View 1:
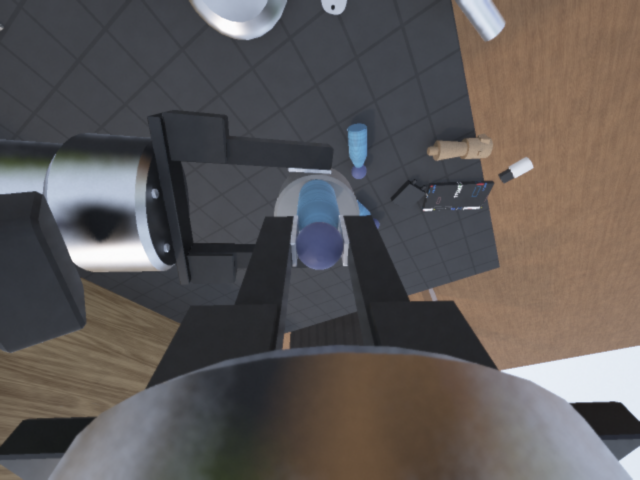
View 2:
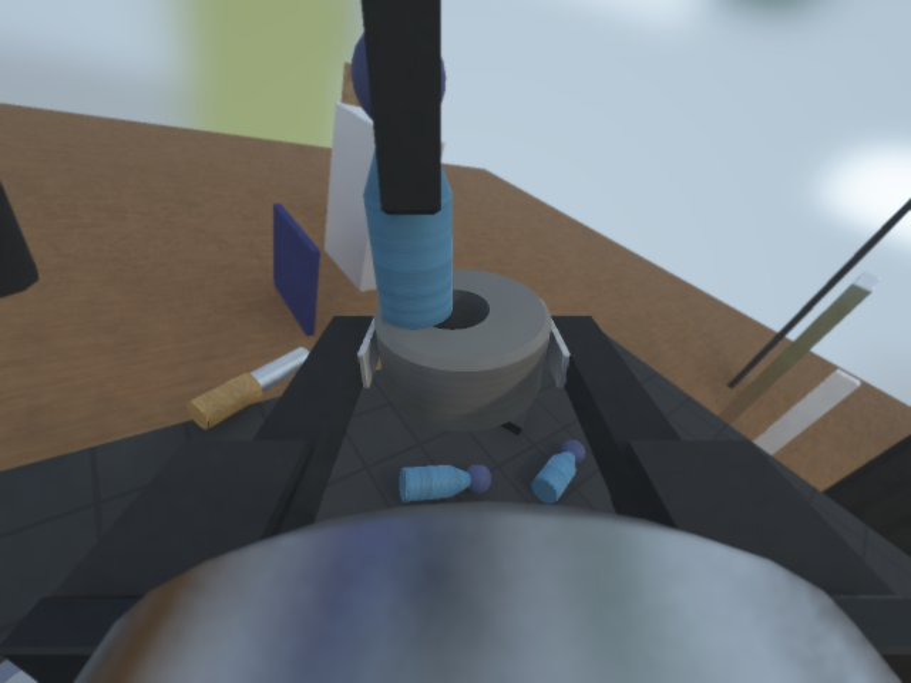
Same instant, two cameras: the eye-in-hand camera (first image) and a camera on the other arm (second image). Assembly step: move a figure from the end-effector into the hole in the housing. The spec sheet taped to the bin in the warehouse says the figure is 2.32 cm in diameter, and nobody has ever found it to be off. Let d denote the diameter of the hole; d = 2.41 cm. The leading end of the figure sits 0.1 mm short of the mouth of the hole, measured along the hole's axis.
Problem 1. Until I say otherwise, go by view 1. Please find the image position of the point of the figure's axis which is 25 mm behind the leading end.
(317, 212)

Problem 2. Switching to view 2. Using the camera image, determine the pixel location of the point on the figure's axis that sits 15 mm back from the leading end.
(413, 266)

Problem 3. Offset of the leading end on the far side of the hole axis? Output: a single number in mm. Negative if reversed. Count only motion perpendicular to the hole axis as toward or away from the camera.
0

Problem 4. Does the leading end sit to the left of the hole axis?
Yes

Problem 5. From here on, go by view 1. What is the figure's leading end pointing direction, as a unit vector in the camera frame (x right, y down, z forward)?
[-0.03, -0.49, 0.87]

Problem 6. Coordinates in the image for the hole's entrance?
(316, 213)

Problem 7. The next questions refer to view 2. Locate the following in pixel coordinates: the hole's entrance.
(452, 308)

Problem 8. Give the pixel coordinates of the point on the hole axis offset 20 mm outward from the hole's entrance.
(452, 249)

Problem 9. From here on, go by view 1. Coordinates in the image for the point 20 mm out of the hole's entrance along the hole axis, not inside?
(317, 227)

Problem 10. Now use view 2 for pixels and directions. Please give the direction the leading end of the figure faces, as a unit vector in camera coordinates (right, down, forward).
[0.00, 0.79, 0.61]

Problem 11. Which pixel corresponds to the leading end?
(416, 309)

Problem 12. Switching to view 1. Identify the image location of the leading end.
(317, 197)

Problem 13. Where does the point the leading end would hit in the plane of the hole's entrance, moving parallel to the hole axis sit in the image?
(317, 196)

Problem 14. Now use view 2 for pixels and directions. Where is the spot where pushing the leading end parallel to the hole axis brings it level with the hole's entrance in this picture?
(416, 309)
